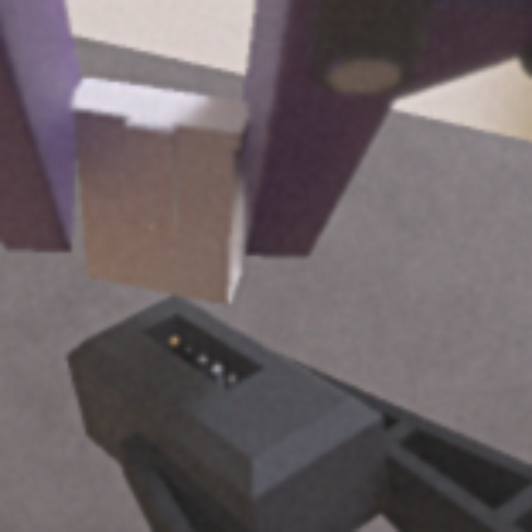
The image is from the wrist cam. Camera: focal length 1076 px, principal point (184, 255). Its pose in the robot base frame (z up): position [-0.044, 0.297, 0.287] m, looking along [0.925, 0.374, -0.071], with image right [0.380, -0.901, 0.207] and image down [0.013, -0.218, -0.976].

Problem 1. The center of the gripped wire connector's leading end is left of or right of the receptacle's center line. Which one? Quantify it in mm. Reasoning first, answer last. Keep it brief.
Leading end at (163, 278), receptacle at (200, 349)
Gap along the axis ≈ 7.8 mm
Pushed straight in, it lands at (173, 330)
Its miss has a component of 23.1 px left
Scale that way ≈ 8.0 px/mm
Offset = 23.1 / 8.0 = 2.9 mm
=> left, 2.9 mm

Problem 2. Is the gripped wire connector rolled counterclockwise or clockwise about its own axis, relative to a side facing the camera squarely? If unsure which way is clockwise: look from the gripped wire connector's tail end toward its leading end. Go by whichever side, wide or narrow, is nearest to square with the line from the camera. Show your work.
Across its leading end, its midline runs from (95, 265) to (234, 292)
Square to the camera, that would run from (90, 280) to (236, 277)
So it's rolled about 18° clockwise
=> clockwise

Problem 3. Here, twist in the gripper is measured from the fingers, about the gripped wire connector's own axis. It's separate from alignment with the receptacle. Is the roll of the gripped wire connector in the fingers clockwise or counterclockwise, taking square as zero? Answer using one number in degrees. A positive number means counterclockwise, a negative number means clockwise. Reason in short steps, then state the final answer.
Across its leading end, its midline runs from (95, 265) to (234, 292)
Square in the fingers, that would run from (91, 277) to (236, 279)
So it's rolled about 15° clockwise
=> -15

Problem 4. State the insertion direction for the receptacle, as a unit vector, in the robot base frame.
[0.51, -0.15, -0.84]

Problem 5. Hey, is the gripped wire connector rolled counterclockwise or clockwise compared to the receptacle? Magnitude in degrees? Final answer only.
counterclockwise, 37°

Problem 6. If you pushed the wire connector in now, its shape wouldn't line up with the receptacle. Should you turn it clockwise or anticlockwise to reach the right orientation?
Turn it clockwise.

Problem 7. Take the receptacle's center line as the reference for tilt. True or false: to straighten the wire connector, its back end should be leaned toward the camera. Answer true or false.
false

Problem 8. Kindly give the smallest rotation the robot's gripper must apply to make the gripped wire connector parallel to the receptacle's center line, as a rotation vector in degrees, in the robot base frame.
[-11, 7, -8]

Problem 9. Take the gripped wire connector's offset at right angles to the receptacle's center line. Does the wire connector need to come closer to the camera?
Yes.

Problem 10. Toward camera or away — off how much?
5.2 mm away from the camera.

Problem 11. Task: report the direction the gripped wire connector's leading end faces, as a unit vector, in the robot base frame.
[0.62, 0.08, -0.78]
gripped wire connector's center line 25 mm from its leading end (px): (160, 108)
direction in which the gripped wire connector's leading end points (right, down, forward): [0.00, 0.75, 0.66]
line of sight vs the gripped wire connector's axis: 48°
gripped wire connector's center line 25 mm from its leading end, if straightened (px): (127, 89)
